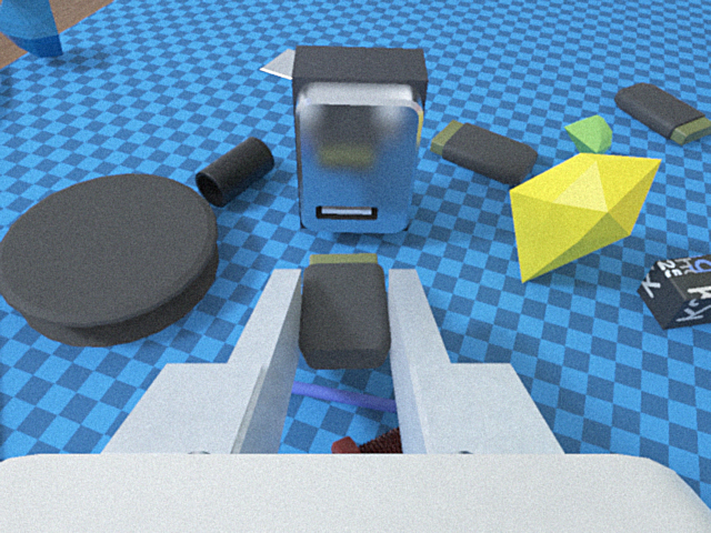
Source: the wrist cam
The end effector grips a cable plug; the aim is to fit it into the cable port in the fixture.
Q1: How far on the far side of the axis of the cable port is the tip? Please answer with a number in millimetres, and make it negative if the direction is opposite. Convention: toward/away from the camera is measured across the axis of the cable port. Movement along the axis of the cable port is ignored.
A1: -1.9

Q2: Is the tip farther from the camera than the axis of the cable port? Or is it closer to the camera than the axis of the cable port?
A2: closer

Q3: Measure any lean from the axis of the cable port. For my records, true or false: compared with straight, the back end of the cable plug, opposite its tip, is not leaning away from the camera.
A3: True

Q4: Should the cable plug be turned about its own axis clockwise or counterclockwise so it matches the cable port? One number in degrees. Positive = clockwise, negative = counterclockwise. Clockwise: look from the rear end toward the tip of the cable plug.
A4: 2

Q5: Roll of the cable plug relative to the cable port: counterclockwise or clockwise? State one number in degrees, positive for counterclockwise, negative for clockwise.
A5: 2

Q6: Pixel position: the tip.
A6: (343, 260)

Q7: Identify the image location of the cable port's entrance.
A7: (346, 213)

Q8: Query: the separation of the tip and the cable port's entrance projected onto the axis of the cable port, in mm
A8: 26.5 mm

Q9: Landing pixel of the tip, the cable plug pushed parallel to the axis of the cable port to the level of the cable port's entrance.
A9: (344, 209)

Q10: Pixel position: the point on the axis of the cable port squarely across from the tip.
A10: (345, 264)

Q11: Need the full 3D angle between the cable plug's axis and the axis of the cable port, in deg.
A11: 10°
